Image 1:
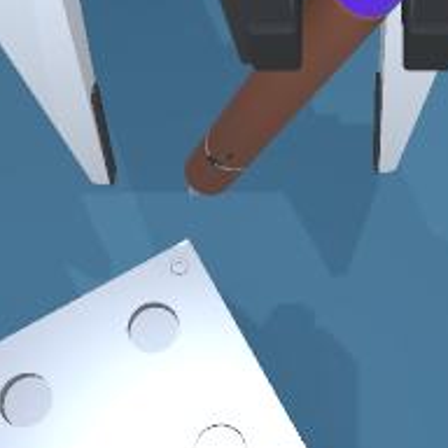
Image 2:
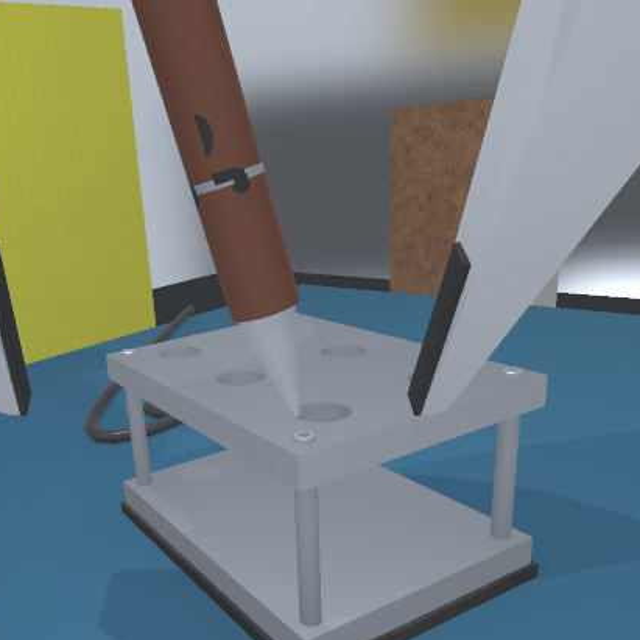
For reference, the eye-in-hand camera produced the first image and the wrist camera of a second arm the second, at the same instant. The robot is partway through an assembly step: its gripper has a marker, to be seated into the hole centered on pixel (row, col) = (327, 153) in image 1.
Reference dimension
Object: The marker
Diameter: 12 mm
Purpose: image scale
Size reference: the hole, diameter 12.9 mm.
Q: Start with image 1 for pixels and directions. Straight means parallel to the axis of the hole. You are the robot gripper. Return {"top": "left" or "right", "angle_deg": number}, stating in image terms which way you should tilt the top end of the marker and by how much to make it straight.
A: {"top": "left", "angle_deg": 13}
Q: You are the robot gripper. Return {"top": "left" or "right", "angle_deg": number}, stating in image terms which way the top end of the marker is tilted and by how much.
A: {"top": "right", "angle_deg": 13}
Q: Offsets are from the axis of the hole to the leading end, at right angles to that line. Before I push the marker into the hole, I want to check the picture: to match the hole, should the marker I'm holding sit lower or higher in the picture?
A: lower
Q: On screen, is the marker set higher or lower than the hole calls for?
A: higher
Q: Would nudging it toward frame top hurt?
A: Yes
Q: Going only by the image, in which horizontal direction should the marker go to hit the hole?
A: Leftward
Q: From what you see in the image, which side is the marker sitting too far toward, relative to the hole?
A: The right
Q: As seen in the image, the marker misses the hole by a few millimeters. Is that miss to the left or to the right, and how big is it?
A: To the right, 8.0 mm
